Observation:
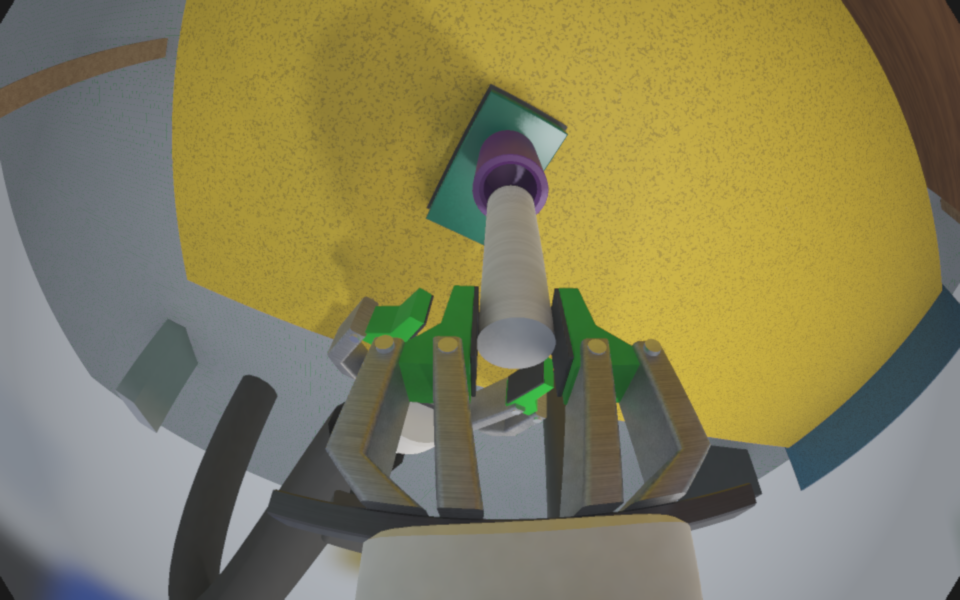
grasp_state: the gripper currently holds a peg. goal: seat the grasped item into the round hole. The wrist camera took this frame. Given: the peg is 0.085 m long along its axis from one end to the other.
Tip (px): (510,207)
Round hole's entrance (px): (510,190)
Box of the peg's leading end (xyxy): [487, 185, 533, 226]
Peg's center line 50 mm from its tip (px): (513,270)
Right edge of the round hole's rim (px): (537,189)
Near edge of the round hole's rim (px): (508,165)
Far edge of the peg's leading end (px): (512,227)
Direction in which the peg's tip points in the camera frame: [0.05, -0.67, 0.74]
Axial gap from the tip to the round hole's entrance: 7 mm
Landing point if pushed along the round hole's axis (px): (510,201)
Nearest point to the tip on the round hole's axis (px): (510,196)
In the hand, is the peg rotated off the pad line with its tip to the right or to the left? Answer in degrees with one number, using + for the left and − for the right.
-1
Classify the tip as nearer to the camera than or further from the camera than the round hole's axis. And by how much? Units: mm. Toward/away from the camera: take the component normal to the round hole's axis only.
Further, 6 mm
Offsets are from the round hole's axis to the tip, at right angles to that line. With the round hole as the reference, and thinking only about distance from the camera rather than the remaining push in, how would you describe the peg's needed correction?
Closer to the camera
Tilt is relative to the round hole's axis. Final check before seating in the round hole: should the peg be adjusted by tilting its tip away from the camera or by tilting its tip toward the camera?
It should be adjusted by tilting its tip 3° away from the camera.
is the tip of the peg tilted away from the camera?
no
